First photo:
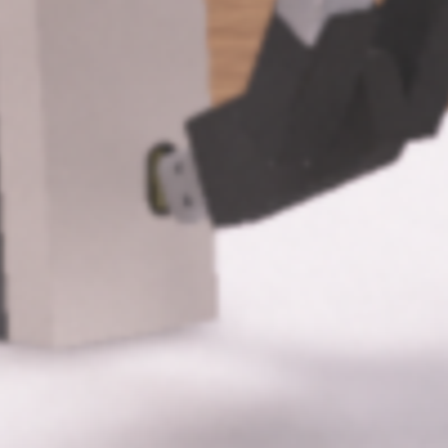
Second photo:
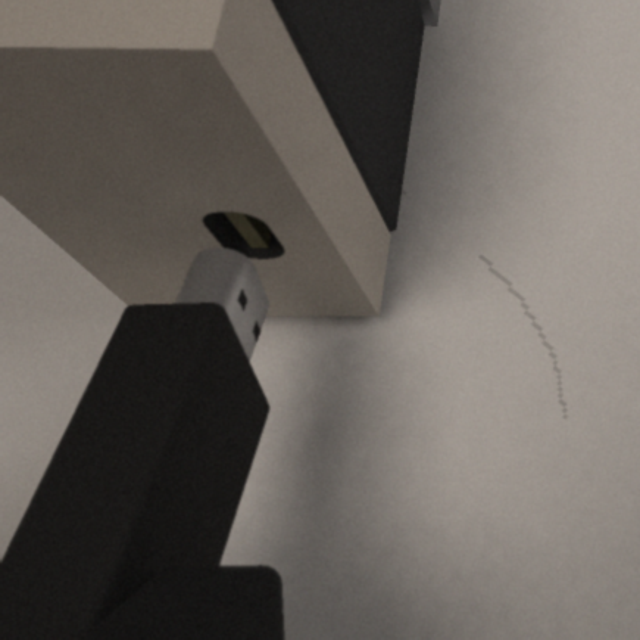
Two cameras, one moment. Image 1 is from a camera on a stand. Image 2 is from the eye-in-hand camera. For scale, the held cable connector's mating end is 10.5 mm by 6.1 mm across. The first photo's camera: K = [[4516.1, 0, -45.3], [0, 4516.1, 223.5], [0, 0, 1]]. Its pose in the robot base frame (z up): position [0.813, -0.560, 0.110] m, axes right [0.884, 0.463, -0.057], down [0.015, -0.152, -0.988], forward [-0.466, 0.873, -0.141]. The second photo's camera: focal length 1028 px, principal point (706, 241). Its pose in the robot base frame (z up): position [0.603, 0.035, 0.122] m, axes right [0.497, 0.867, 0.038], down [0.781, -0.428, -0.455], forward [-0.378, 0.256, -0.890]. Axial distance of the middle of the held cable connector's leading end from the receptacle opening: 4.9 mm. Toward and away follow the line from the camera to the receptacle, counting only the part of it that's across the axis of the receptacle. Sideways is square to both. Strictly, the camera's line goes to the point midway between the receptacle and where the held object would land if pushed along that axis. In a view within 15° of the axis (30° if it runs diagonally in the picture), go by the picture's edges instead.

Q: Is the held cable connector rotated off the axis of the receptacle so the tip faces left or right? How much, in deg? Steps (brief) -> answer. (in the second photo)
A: Tip at (233, 282)
30 mm back along its center line: (130, 541)
If it were straight, that would be at (169, 581)
The difference has a component of 45.2 px left
At about 12.72 px/mm, that's 45.2 / 12.72 = 3.6 mm
Its back end leans asin(3.6 / 30) = 7° that way, so its tip points right
=> Right, 7°

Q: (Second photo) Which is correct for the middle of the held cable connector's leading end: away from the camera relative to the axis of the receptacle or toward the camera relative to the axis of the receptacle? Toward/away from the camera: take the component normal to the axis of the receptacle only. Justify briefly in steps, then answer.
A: The second photo: tip at (233, 282), receptacle at (244, 236)
The first photo: tip at (180, 190), receptacle at (163, 179)
Let g be the gap along the axis, d the offset away from the second photo's camera, and s the offset to the right in the second photo
s ≈ -0.2 mm
In the second photo it looks 5.0 mm out along the axis: 0.91 g + 0.43 d = 5.0
In the first photo it looks 1.2 mm across the axis (down is positive): 0.98 d + 0.2 s = 1.2
Solving: g = 4.9 mm, d = 1.3 mm
=> Away

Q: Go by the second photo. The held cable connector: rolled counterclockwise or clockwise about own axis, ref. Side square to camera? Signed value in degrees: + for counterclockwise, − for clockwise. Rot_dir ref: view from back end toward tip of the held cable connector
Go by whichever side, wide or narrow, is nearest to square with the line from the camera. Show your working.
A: Across its tip, its midline runs from (203, 283) to (262, 281)
Square to the camera, that would run from (202, 273) to (262, 292)
So it's rolled about 30° counterclockwise
=> 30

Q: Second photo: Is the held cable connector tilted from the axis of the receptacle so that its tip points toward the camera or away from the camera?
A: Away
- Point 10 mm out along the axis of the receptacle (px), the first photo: (205, 185)
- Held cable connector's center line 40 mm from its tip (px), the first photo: (345, 116)
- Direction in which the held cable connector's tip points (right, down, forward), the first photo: [-0.51, 0.25, 0.82]
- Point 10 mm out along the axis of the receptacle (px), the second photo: (226, 324)
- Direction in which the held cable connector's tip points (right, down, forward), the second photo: [-0.04, -0.69, 0.72]
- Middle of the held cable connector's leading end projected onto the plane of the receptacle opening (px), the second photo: (242, 240)
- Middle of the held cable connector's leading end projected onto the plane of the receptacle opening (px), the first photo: (160, 187)
